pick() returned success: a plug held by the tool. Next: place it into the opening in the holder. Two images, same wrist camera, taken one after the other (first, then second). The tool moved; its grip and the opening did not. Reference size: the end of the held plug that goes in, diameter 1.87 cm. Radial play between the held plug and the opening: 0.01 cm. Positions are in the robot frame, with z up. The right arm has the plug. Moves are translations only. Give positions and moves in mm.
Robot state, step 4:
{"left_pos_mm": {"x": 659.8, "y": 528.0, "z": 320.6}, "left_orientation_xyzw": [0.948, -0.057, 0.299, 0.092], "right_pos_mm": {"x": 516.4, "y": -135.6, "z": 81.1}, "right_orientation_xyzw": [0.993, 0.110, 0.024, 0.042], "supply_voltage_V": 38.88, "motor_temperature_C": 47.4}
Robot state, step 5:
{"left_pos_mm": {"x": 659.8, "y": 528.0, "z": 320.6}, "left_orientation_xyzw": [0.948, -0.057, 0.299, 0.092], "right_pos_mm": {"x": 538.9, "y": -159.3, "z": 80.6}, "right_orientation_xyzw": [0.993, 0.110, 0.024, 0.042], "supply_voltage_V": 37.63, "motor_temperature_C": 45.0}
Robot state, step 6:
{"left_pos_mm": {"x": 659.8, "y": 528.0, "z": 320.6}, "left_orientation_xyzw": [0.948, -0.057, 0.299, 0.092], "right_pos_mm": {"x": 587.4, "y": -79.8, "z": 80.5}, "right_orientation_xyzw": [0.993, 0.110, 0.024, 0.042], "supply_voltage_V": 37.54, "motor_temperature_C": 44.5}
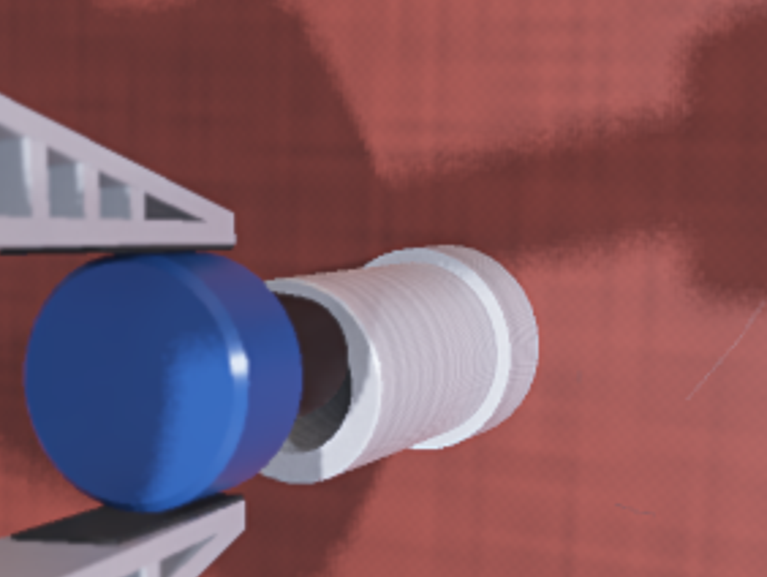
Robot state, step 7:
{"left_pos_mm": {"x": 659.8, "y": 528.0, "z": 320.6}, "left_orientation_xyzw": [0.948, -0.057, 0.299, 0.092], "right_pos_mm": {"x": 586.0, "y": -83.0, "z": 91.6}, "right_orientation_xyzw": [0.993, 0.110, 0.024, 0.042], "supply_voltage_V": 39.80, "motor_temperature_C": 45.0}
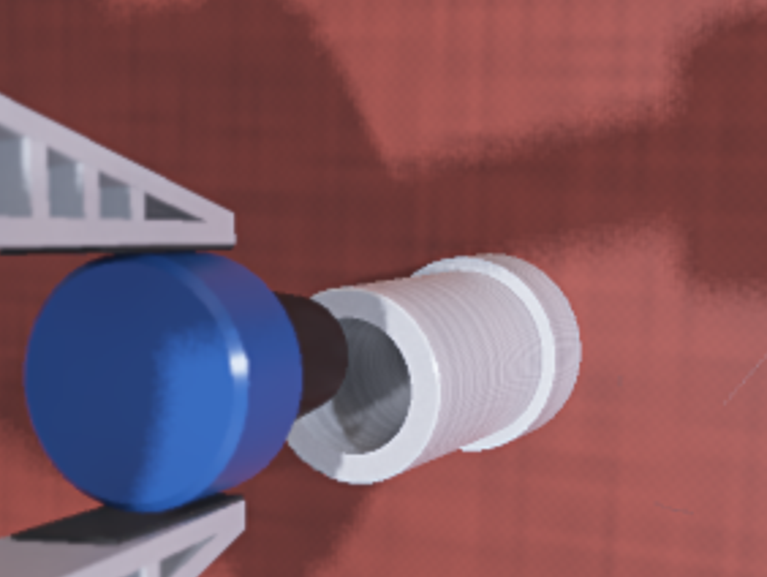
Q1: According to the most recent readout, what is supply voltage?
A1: 39.80 V
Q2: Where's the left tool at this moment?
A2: {"x": 659.8, "y": 528.0, "z": 320.6}
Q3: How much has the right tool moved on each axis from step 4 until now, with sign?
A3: {"x": 69.6, "y": 52.6, "z": 10.5}
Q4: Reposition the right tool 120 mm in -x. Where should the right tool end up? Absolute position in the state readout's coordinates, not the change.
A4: {"x": 466.0, "y": -83.0, "z": 91.6}
